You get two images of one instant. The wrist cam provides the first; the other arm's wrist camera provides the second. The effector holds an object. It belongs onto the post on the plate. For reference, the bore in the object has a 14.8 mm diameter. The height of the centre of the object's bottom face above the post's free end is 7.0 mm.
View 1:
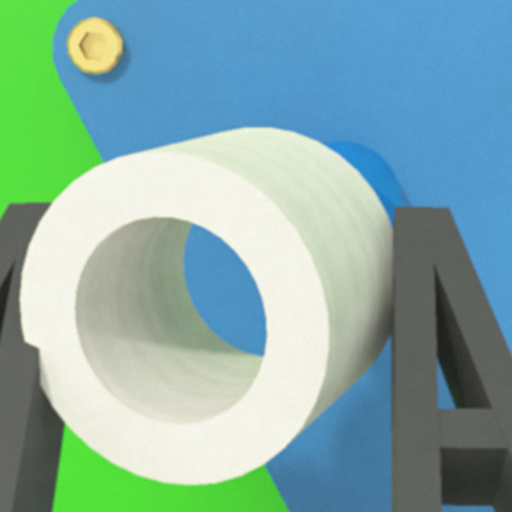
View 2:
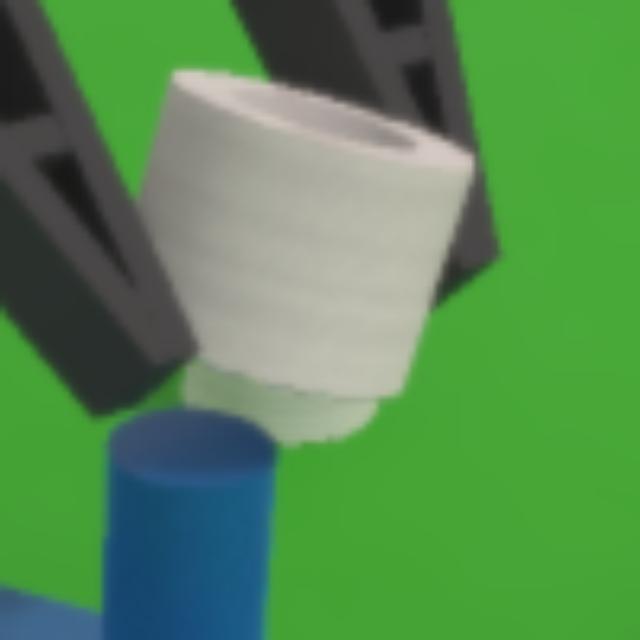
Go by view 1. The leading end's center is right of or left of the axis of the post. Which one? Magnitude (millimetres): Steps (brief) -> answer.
Leading end at (265, 270), post at (337, 253)
Gap along the axis ≈ 7.0 mm
Pushed straight on, it lands at (270, 254)
Its miss has a component of 66.6 px left
Scale that way ≈ 11.36 px/mm
Offset = 66.6 / 11.36 = 5.9 mm
So: Left, 5.9 mm
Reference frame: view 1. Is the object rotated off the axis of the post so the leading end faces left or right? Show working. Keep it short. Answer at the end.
Leading end at (265, 270)
10 mm back along its center line: (215, 296)
If it were straight, that would be at (255, 296)
The difference has a component of 40.8 px left
At about 13.3 px/mm, that's 40.8 / 13.3 = 3.1 mm
Its rear end leans asin(3.1 / 10) = 18° that way, so its leading end points right
So: Right
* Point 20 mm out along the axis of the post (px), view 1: (333, 305)
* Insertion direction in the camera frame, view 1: [0.01, -0.17, 0.99]
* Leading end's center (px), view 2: (254, 345)
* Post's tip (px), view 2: (192, 446)
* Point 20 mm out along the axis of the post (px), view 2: (204, 204)
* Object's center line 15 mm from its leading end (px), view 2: (311, 157)
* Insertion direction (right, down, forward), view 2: [-0.02, 0.84, 0.54]
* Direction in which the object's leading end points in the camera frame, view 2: [-0.26, 0.90, 0.35]
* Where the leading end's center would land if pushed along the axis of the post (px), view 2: (249, 426)
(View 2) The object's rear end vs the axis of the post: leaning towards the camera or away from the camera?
Away
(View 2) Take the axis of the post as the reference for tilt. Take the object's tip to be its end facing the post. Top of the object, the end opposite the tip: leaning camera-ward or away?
Away
